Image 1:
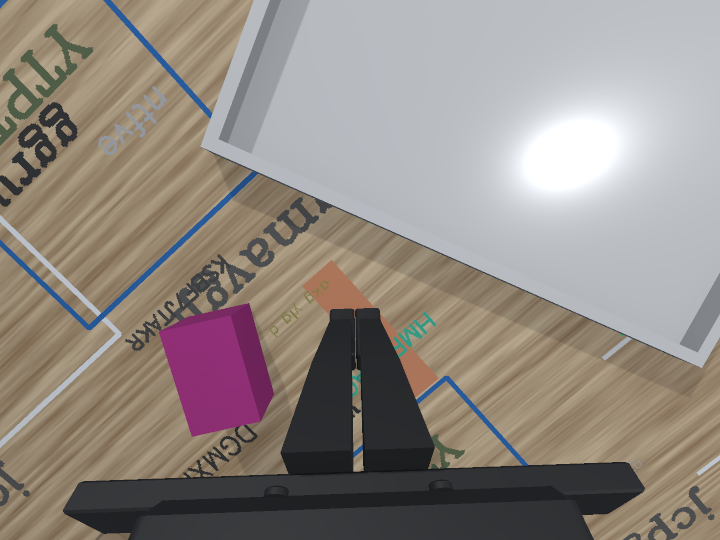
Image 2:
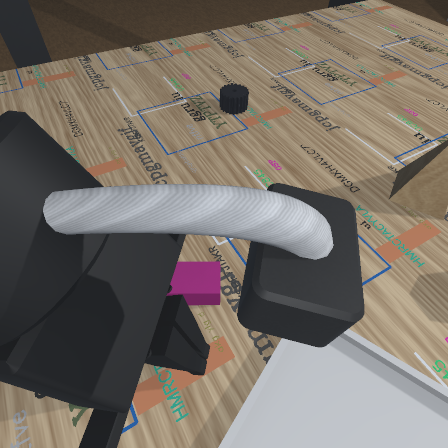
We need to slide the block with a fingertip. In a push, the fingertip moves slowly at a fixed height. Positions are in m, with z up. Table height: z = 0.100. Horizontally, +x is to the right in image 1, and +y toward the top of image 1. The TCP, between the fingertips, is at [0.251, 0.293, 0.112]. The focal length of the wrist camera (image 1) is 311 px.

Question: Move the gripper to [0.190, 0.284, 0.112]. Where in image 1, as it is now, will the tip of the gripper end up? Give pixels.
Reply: [196, 339]

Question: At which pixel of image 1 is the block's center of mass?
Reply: [222, 365]

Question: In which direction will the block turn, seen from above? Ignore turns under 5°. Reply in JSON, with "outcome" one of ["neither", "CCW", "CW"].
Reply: {"outcome": "CCW"}
